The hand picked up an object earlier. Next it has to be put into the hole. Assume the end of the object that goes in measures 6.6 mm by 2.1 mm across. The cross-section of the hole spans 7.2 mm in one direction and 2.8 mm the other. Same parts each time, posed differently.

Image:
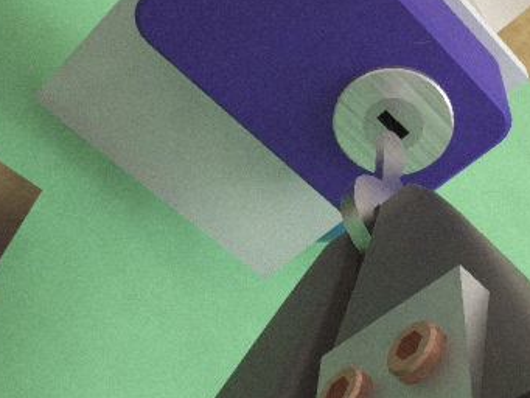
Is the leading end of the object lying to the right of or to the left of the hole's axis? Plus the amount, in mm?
0 mm
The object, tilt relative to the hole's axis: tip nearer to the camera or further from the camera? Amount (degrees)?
0°
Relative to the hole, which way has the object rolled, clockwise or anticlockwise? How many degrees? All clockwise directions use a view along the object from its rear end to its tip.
0°
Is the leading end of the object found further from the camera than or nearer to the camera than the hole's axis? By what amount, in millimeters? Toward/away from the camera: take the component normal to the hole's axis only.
0 mm
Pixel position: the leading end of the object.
[392, 138]

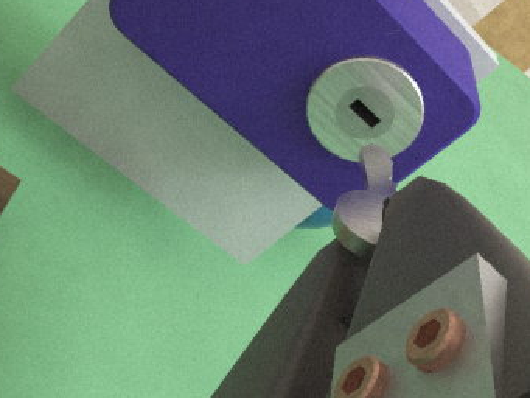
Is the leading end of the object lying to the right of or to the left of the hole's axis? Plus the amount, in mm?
2 mm right
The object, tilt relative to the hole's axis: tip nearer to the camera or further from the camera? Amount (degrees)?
7° further
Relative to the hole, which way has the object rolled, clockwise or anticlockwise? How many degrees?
30° anticlockwise
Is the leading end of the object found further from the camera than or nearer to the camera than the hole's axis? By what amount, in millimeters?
2 mm further
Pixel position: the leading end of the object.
[374, 149]

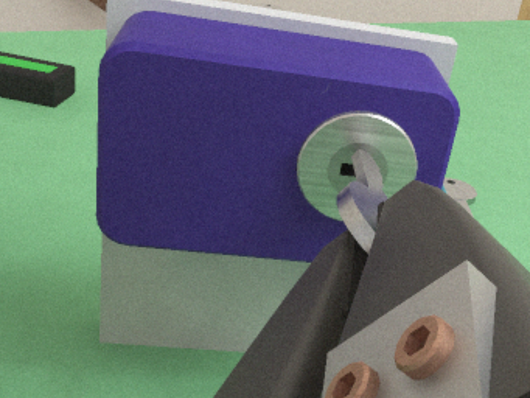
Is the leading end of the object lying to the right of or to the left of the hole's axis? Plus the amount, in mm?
2 mm right
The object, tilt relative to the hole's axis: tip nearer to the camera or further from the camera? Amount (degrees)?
1° further
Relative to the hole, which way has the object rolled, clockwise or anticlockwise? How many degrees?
36° clockwise
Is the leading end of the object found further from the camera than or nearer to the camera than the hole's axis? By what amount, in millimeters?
3 mm nearer
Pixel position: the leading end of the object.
[364, 157]

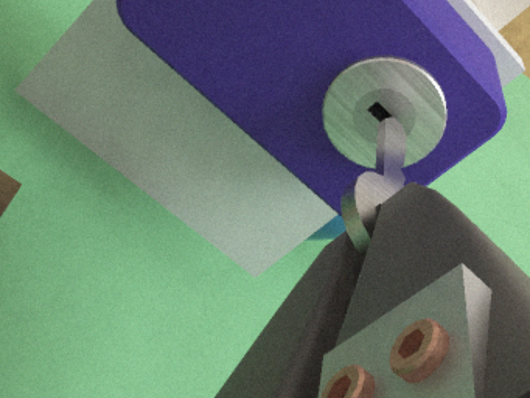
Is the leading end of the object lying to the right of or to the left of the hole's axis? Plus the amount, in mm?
2 mm right
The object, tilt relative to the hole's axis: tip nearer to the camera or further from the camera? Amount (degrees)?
6° nearer
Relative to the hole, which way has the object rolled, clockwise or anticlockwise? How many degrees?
0°
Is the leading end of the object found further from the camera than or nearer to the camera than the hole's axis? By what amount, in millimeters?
0 mm
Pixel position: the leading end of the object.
[393, 123]

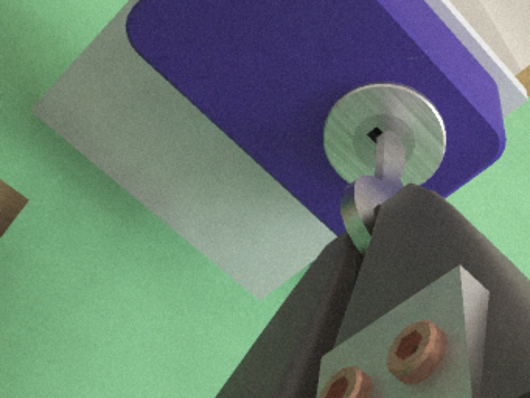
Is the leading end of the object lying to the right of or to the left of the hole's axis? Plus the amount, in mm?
2 mm right
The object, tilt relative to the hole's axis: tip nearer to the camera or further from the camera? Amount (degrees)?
2° nearer
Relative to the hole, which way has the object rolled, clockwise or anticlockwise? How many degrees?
0°
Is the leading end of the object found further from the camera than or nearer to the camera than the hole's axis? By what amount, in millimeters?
2 mm nearer
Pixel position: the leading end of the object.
[392, 138]
